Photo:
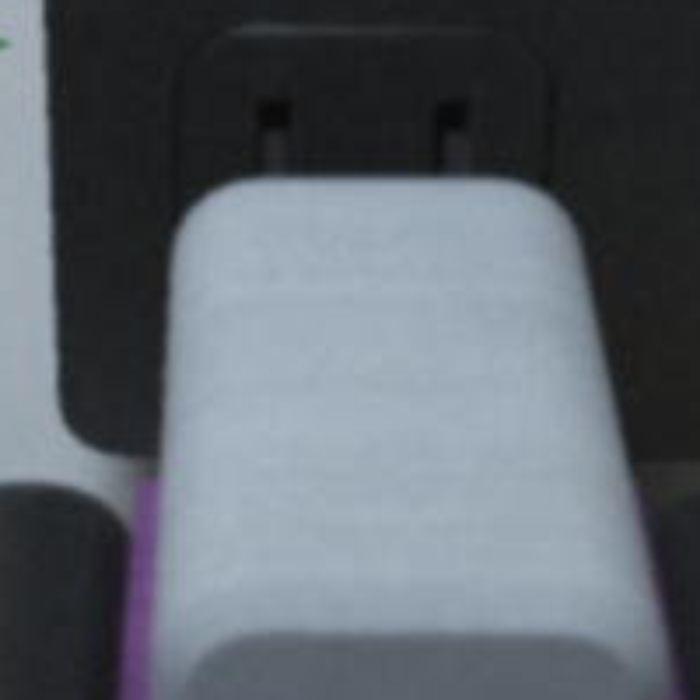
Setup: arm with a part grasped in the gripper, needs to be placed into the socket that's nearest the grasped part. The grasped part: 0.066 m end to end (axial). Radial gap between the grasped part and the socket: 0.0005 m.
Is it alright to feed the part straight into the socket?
Yes. It's lined up and straight, so push it straight in.
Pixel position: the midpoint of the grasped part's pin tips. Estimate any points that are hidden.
[361, 233]
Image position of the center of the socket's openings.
[360, 211]
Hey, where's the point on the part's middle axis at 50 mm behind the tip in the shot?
[391, 652]
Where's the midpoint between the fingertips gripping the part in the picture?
[381, 553]
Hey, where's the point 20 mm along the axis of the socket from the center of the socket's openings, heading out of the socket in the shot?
[370, 350]
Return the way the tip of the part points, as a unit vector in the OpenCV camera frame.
[0.02, -0.53, 0.84]
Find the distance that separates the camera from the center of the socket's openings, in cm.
19.8 cm
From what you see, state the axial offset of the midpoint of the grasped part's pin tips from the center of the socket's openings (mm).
3 mm
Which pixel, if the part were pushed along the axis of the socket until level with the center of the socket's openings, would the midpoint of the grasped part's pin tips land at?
[360, 211]
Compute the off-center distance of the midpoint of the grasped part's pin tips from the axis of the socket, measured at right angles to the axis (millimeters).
0 mm
